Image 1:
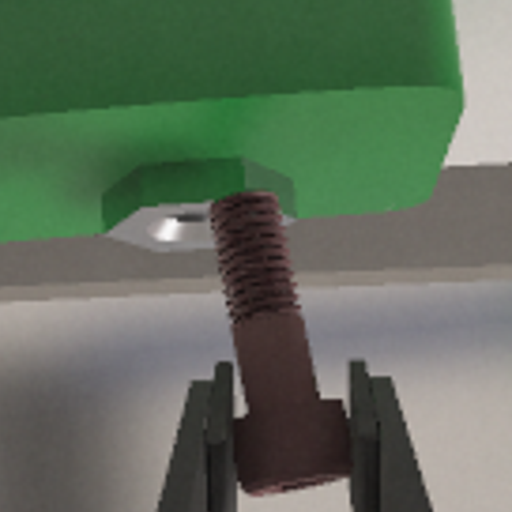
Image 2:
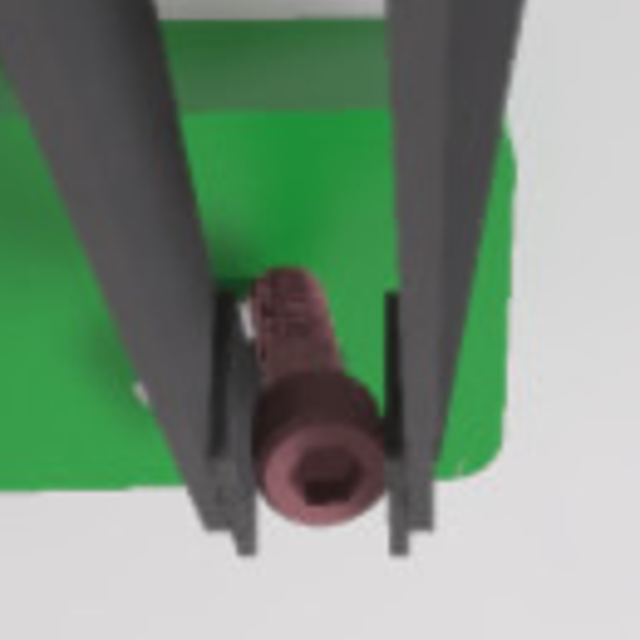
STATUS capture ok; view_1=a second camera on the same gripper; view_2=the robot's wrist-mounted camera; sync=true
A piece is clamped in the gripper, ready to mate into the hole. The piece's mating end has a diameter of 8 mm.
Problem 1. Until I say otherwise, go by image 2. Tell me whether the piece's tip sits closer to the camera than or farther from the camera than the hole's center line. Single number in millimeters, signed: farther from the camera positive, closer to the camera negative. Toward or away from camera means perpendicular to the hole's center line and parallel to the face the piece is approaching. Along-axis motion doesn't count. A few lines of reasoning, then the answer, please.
Image 2: tip at [286, 298], hole at [241, 386]
Image 1: tip at [242, 202], hole at [199, 227]
Let g be the gap along the axis, d the offset away from image 2's camera, and s the offset to the right in image 2
s ≈ 4.3 mm
In image 2 it looks -9.0 mm out along the axis: 0.56 g + 0.83 d - 0.02 s = -9.0
In image 1 it looks -2.4 mm out along the axis: 0.96 g + 0.27 d + 0.01 s = -2.4
Solving: g = 0.6 mm, d = -11.1 mm
=> -11.1
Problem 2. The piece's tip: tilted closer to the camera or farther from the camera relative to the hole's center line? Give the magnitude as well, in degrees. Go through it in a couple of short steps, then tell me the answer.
Tip at [286, 298]
30 mm back along its center line: [324, 468]
If it were straight, that would be at [284, 479]
The difference has a component of 10.7 px closer to the camera
At about 9.18 px/mm, that's 10.7 / 9.18 = 1.2 mm
Its back end leans asin(1.2 / 30) = 2° that way, so its tip points farther from the camera
=> farther, 2 degrees
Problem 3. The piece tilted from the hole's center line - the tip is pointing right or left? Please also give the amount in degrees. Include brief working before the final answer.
Tip at [286, 298]
30 mm back along its center line: [324, 468]
If it were straight, that would be at [284, 479]
The difference has a component of 39.9 px right
At about 11.27 px/mm, that's 39.9 / 11.27 = 3.5 mm
Its back end leans asin(3.5 / 30) = 7° that way, so its tip points left
=> left, 7 degrees
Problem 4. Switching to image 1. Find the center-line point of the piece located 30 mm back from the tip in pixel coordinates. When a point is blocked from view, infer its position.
[297, 474]
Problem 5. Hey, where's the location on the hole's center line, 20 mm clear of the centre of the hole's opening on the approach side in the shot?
[211, 397]
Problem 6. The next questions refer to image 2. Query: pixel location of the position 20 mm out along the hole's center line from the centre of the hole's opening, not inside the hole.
[237, 504]
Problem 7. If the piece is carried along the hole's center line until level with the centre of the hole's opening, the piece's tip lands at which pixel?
[286, 295]
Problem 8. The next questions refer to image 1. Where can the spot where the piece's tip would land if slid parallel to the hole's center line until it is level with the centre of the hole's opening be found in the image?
[242, 196]
